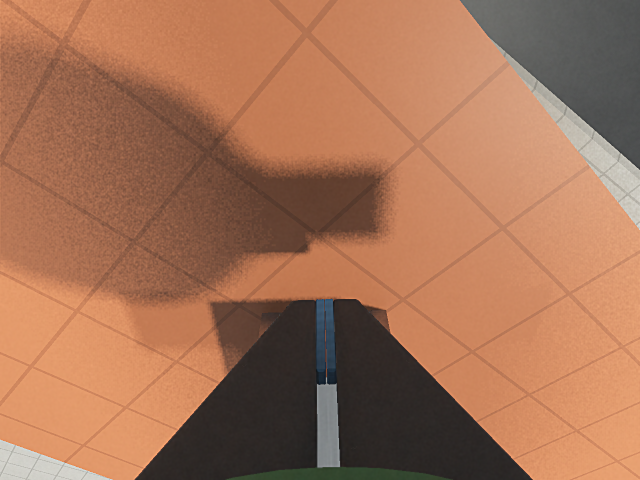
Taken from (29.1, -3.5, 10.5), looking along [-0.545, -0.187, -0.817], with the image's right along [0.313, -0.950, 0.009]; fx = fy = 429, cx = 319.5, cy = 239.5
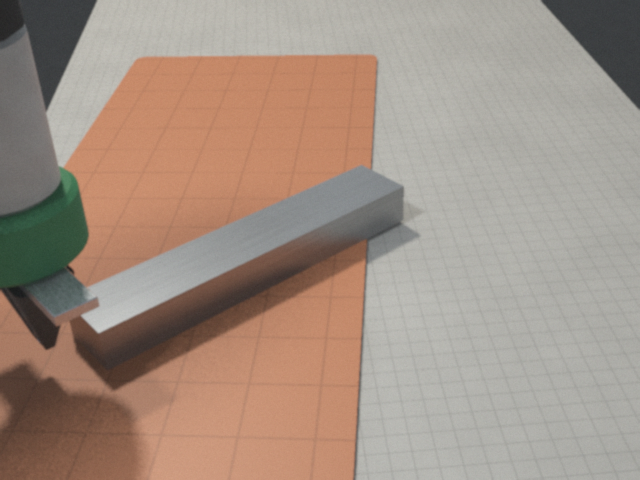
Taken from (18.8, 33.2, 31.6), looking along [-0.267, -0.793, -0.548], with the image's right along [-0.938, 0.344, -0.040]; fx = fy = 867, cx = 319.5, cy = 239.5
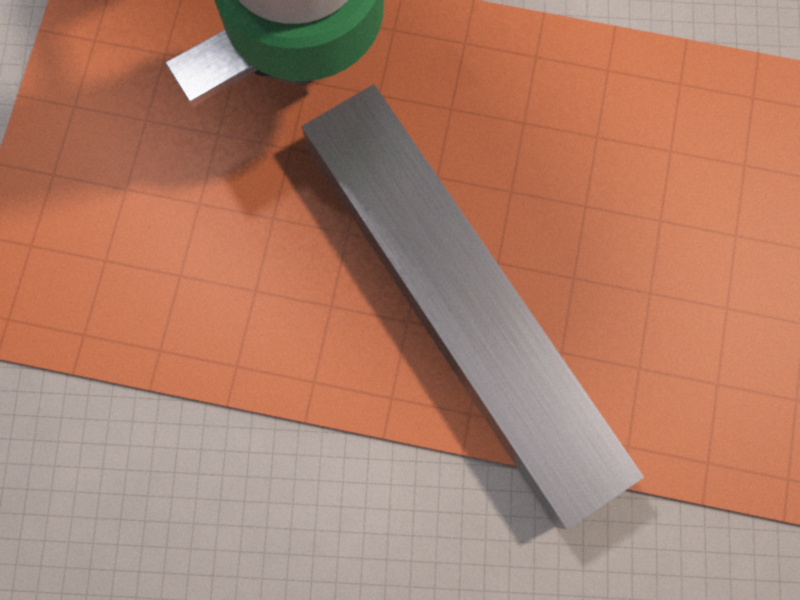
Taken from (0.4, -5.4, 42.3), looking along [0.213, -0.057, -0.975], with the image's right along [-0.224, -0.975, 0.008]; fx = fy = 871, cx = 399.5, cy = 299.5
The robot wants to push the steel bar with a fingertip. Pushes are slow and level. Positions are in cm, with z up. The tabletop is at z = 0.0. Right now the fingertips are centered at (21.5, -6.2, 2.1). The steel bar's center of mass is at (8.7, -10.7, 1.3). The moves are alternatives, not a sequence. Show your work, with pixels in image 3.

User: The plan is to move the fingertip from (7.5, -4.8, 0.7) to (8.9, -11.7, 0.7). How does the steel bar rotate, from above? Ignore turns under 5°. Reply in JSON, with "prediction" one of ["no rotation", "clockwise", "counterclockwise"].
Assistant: Center of mass: (462, 300)
Path: (349, 353) to (480, 295)
The line of the push goes through the center of mass.
That leaves almost no lever to turn it.
Answer: {"prediction": "no rotation"}

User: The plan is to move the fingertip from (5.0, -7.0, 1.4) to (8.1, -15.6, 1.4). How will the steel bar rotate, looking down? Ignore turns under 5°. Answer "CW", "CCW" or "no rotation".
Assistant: Center of mass: (462, 300)
Path: (405, 391) to (564, 289)
Looking along the push, its line passes 2.2 cm right of the center of mass.
Pushing on the right turns it counterclockwise.
Answer: CCW

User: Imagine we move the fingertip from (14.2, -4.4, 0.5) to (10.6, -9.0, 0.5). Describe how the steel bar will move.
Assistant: Center of mass: (462, 300)
Path: (313, 225) to (417, 274)
Looking along the push, its line passes 0.4 cm left of the center of mass.
The fingertip meets that side 58° from head-on, so it slides along it, and the force ends up left of the center of mass.
That turns it clockwise.
Answer: It slides, and turns clockwise by about 15° (seen from above).

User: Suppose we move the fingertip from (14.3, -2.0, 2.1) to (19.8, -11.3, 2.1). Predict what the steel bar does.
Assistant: Center of mass: (462, 300)
Path: (261, 224) to (421, 82)
Looking along the push, its line passes 9.3 cm left of the center of mass.
Pushing on the left turns it clockwise.
Answer: It slides, and turns clockwise by about 30° (seen from above).

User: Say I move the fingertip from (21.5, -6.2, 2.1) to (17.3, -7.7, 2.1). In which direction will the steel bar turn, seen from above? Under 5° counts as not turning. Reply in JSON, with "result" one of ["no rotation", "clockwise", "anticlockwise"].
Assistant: Center of mass: (462, 300)
Path: (315, 74) to (362, 144)
The line of the push goes through the center of mass.
That leaves almost no lever to turn it.
Answer: {"result": "no rotation"}

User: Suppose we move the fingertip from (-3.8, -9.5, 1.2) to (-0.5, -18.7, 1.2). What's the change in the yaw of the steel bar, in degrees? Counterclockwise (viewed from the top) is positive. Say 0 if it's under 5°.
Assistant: Center of mass: (462, 300)
Path: (503, 567) to (675, 450)
Looking along the push, its line passes 11.3 cm right of the center of mass.
Pushing on the right turns it counterclockwise.
Answer: 28

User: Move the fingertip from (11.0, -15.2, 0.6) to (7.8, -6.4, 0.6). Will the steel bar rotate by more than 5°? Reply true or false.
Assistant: Center of mass: (462, 300)
Path: (537, 240) to (378, 339)
Looking along the push, its line passes 0.7 cm right of the center of mass.
Pushing on the right turns it counterclockwise.
Answer: true

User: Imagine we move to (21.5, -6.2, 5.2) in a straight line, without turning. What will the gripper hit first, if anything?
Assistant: Path of the gripper's tip: (315, 74) to (309, 43)
Height above the table: 2.1 cm to 5.2 cm
Nothing is in the way.
Answer: Nothing
